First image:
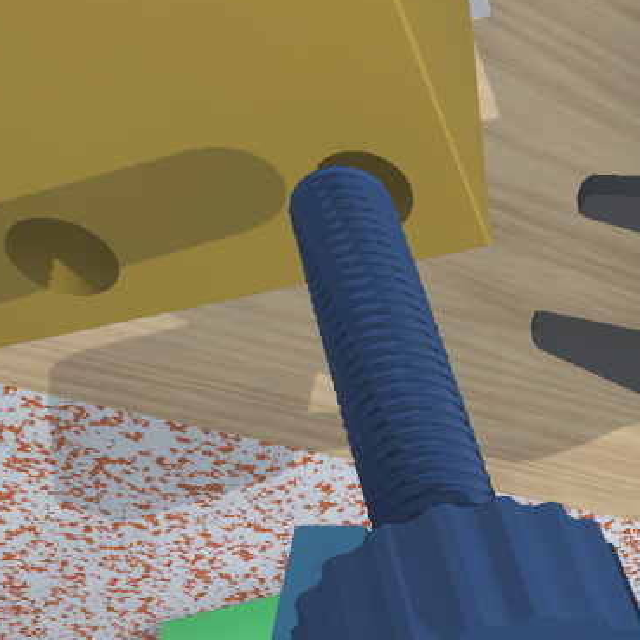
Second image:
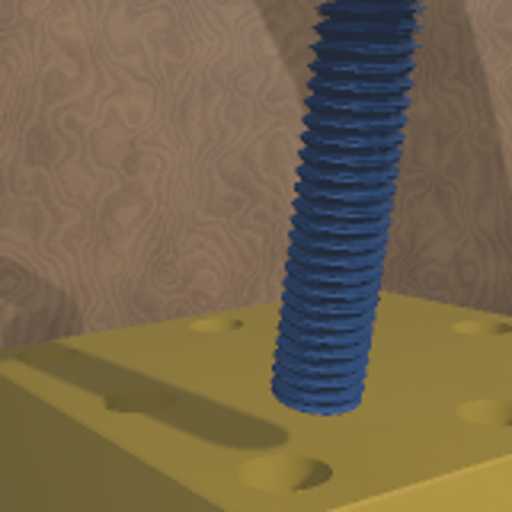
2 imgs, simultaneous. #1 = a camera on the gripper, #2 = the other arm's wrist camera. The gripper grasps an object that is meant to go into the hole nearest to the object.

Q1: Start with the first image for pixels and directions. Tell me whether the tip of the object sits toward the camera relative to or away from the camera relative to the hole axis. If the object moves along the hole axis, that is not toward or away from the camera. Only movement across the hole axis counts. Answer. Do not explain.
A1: toward
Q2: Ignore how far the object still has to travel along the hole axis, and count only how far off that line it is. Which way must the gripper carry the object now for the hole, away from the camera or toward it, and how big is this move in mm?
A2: Away from the camera, 6.5 mm.
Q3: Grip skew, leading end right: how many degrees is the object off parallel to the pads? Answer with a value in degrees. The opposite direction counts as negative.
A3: -21.0
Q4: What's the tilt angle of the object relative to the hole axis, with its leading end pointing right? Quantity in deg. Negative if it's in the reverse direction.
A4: -10.7
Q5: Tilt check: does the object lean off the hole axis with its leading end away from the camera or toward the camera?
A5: away
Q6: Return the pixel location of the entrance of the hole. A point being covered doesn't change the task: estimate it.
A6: (362, 195)
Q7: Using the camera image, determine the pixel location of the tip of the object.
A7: (341, 209)
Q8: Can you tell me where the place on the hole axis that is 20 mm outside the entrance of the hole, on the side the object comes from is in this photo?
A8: (362, 280)
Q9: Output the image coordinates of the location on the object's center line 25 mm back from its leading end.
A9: (374, 317)
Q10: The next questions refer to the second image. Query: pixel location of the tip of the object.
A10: (315, 395)
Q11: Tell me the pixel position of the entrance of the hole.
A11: (283, 472)
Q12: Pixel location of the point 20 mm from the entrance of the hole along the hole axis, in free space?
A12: (281, 357)
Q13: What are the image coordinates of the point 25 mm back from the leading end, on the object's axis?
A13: (335, 254)
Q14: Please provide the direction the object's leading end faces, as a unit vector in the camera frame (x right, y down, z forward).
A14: [-0.07, 0.89, 0.44]
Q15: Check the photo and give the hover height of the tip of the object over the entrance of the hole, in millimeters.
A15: 12.2
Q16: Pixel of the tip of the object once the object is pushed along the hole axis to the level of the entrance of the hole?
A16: (316, 462)
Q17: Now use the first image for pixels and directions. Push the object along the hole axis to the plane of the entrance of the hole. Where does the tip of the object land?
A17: (342, 157)
